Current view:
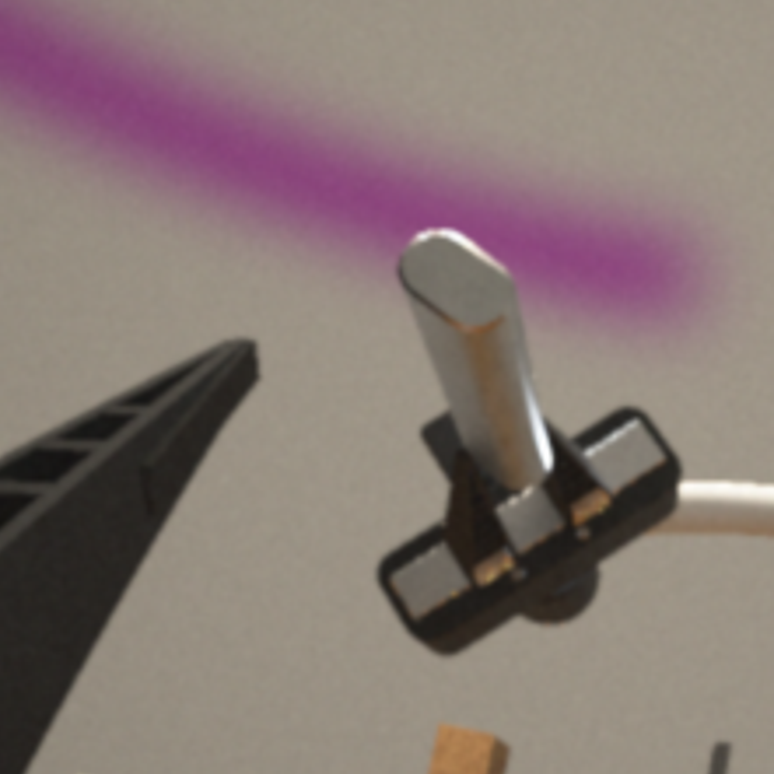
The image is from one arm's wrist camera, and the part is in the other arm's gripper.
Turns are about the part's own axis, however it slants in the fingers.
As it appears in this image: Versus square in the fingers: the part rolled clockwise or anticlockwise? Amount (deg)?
Anticlockwise, 18.0°

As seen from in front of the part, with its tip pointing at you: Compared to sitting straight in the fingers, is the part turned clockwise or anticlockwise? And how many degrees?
Anticlockwise, 18.0°
